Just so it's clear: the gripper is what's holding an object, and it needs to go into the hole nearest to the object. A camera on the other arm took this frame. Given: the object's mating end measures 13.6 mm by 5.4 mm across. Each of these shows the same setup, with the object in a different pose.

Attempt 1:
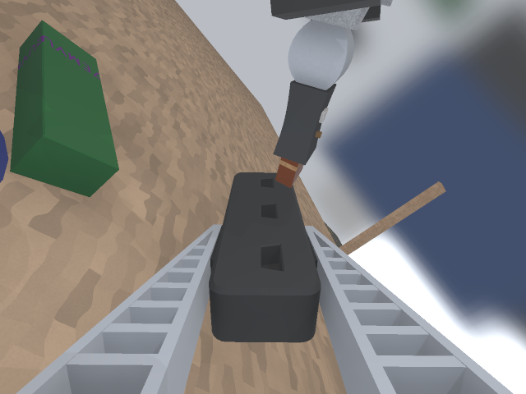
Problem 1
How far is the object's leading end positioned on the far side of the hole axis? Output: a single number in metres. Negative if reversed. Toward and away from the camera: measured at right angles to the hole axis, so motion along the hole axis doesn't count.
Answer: 0.0005
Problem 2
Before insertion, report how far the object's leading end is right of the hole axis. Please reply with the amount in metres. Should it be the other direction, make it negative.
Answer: 0.0044
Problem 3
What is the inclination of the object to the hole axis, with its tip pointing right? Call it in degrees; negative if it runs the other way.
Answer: -11
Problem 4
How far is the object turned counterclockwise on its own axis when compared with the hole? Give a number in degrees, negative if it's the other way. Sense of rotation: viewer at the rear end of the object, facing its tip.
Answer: -20
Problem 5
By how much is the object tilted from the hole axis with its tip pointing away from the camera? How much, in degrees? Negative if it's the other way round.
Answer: 9
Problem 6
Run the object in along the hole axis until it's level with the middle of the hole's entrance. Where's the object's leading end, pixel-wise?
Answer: (283, 255)
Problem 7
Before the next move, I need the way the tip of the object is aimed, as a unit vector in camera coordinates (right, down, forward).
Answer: [-0.20, 0.82, 0.53]

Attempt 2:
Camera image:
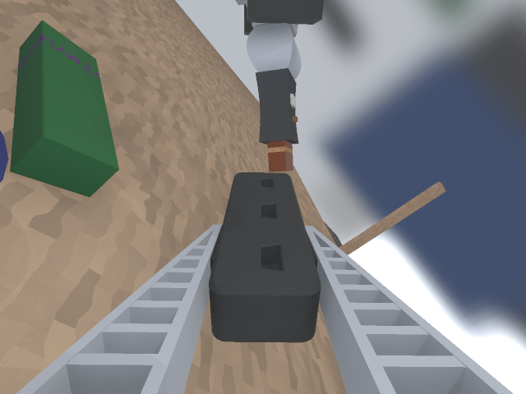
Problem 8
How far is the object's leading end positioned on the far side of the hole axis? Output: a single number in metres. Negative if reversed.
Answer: 0.0014
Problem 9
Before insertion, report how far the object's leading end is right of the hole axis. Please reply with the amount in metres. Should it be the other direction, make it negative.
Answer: 0.0022
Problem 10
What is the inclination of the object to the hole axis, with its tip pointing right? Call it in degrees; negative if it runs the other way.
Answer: 5
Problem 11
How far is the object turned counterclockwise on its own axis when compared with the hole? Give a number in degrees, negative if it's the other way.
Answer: -15
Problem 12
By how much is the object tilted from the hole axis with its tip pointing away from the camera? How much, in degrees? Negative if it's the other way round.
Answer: -18
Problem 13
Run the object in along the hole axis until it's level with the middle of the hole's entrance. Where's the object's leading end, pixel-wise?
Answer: (277, 254)
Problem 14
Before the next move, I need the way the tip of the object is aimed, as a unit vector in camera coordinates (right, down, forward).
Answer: [0.05, 0.99, 0.09]

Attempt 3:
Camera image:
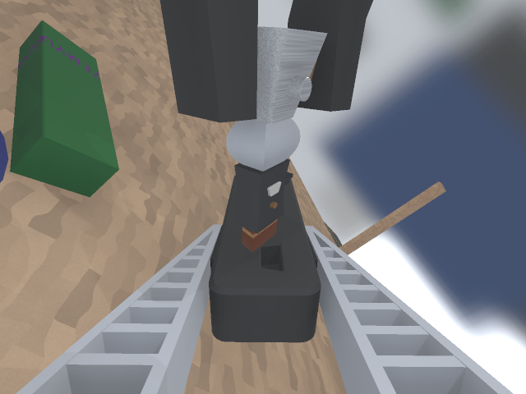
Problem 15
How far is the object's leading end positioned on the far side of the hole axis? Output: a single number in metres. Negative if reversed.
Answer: -0.0002
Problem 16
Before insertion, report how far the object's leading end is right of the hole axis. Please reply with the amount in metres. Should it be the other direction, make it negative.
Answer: -0.0045
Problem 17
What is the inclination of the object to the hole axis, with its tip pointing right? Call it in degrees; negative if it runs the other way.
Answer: -2
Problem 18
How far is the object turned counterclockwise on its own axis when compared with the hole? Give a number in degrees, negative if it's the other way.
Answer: -36
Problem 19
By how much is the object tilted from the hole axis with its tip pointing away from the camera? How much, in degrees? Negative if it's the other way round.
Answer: 5
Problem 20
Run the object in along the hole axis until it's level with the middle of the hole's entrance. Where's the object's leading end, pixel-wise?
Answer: (258, 255)
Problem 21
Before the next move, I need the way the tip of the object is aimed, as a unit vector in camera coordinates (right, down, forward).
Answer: [-0.06, 0.88, 0.47]

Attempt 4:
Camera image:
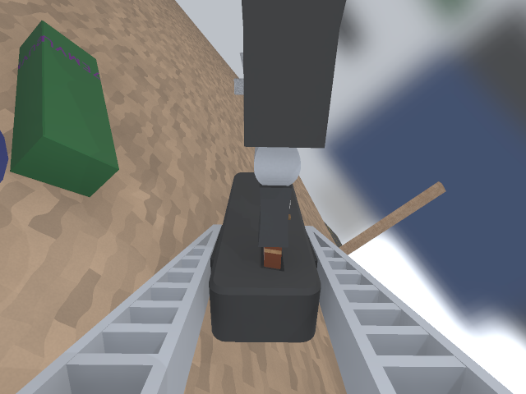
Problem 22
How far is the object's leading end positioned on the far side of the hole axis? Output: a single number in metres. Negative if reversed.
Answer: -0.0018
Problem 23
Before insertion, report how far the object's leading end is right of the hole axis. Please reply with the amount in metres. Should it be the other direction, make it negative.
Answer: 0.0002
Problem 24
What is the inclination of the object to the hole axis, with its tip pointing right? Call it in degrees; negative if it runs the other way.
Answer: 0
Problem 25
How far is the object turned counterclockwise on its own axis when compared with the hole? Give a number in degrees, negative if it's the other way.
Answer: 0
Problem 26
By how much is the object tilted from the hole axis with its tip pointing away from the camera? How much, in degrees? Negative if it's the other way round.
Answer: -2
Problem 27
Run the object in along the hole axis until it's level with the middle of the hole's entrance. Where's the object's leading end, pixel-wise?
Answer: (271, 259)
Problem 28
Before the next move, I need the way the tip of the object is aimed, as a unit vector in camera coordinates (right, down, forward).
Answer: [-0.03, 0.93, 0.36]

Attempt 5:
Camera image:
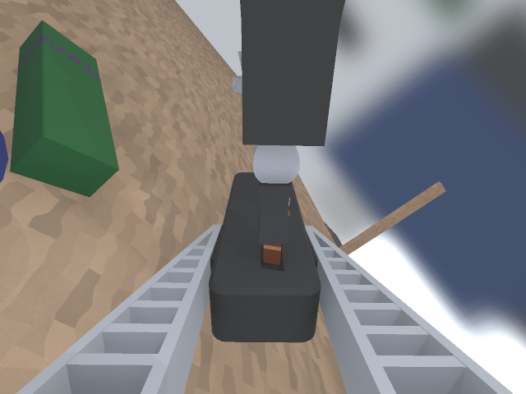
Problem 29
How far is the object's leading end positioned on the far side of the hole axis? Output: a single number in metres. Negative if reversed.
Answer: 0.0000
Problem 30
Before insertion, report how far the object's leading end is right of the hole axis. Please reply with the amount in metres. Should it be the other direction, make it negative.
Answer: 0.0000
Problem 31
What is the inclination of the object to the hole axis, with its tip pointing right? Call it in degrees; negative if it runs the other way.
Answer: 0
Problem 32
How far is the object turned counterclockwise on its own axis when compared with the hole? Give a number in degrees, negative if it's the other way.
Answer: 0
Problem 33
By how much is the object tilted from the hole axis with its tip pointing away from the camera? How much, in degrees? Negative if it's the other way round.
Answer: 0
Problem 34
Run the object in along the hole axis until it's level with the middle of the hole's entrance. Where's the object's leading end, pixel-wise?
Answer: (271, 255)
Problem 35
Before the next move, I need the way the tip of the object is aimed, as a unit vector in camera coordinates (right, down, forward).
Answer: [-0.02, 0.92, 0.40]

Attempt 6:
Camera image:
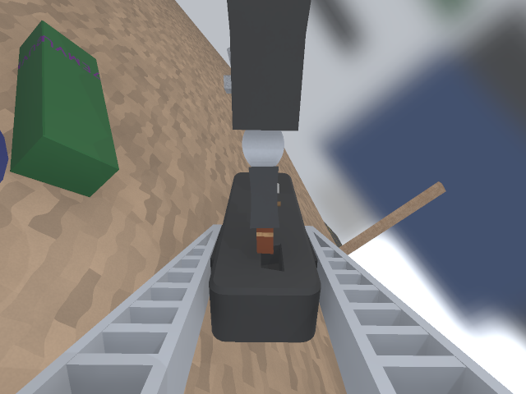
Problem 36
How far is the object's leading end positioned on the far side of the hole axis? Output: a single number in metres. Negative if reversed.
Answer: -0.0001
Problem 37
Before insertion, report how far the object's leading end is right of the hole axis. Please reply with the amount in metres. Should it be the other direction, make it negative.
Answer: -0.0022
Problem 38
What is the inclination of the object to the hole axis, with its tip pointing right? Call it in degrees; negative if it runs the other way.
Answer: 3
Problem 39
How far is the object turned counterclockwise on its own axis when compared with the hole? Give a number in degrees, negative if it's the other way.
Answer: 0
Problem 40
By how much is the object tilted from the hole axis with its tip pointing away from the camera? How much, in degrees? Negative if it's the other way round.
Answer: -18
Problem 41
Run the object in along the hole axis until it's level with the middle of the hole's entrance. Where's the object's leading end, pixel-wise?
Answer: (264, 255)
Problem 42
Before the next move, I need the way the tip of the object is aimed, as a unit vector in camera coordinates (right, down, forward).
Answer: [0.02, 0.99, 0.10]

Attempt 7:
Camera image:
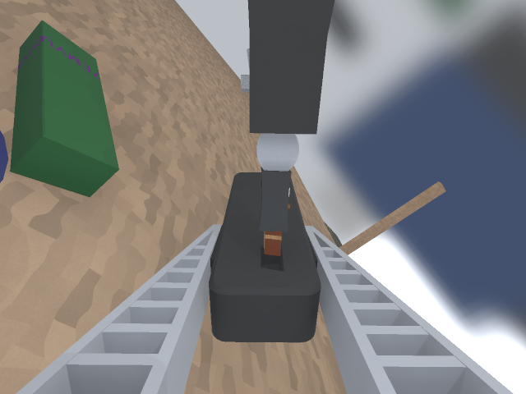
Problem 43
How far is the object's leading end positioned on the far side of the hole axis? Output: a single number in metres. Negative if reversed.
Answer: 0.0019
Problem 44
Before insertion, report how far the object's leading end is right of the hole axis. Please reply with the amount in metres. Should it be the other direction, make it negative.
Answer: 0.0001
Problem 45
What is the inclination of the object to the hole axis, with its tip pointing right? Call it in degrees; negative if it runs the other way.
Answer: 0
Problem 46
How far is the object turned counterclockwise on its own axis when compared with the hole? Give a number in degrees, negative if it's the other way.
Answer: 0
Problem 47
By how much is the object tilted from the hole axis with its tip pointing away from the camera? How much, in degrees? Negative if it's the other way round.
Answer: -13
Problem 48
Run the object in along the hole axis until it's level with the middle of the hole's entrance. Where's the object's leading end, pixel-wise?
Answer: (271, 252)
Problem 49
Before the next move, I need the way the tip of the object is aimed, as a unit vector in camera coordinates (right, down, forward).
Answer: [-0.04, 0.98, 0.19]

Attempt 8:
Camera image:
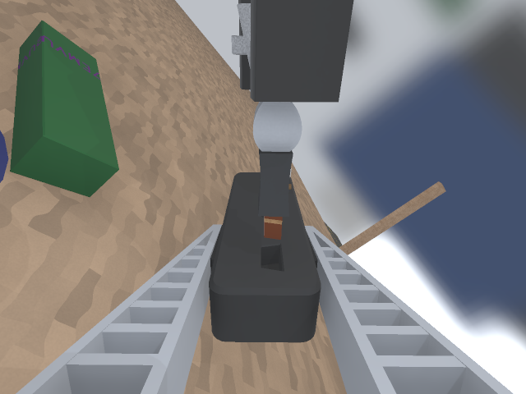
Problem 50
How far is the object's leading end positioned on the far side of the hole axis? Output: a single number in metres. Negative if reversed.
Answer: 0.0003
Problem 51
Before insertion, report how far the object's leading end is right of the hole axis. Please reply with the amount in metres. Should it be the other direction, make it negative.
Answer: -0.0001
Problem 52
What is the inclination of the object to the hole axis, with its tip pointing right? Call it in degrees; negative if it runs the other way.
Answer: 0
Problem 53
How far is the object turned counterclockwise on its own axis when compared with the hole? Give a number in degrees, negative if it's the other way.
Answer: 0
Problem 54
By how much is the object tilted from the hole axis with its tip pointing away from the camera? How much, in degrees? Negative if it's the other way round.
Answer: 0
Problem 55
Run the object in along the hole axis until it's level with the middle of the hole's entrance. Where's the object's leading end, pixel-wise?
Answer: (270, 255)
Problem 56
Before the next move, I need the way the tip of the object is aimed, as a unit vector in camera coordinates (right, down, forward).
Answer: [-0.02, 0.92, 0.40]
